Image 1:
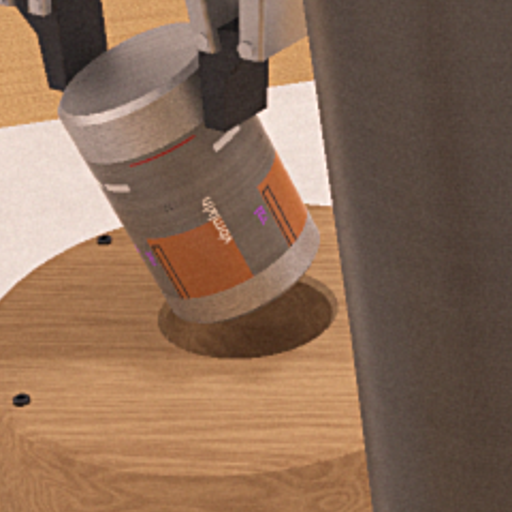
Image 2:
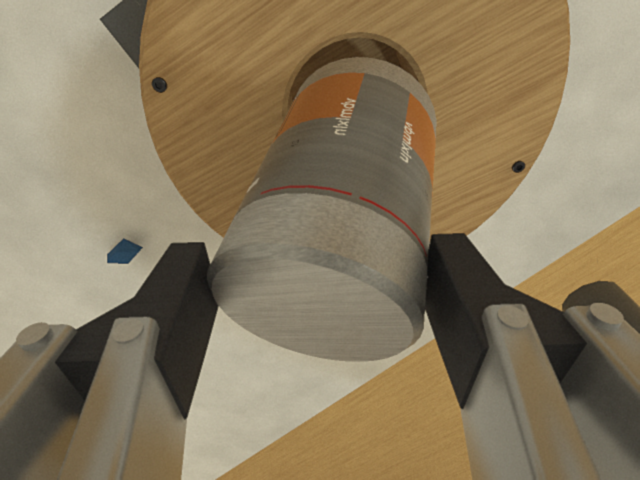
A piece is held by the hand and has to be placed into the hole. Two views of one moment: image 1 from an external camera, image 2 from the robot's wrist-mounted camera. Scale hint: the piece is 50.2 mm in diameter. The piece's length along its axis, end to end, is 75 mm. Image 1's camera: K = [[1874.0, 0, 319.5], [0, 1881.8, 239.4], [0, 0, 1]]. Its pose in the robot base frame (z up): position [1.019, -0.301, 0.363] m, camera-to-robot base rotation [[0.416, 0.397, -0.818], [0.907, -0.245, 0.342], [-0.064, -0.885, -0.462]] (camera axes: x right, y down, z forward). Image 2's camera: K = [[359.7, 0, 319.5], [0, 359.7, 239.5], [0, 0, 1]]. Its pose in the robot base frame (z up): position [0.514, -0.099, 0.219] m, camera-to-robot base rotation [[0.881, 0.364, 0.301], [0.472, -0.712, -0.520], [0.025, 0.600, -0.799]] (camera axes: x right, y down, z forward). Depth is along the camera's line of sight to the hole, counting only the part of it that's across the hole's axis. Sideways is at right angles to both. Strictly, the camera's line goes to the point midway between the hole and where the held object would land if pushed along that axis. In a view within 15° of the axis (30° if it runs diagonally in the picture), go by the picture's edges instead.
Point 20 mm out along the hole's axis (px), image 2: [360, 134]
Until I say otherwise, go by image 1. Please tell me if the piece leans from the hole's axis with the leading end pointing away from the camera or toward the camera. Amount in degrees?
Away, 1 deg
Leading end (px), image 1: [247, 273]
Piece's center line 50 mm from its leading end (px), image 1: [172, 140]
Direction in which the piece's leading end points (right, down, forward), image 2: [0.23, -0.77, 0.60]
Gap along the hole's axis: 13.5 mm
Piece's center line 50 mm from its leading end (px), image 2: [332, 234]
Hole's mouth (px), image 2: [354, 115]
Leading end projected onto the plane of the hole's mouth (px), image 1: [251, 312]
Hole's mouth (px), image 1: [247, 311]
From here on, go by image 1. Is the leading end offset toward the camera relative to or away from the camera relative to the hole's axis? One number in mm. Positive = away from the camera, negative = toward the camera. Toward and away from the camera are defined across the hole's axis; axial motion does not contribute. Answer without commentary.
-0.7
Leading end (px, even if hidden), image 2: [361, 127]
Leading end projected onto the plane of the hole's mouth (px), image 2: [357, 114]
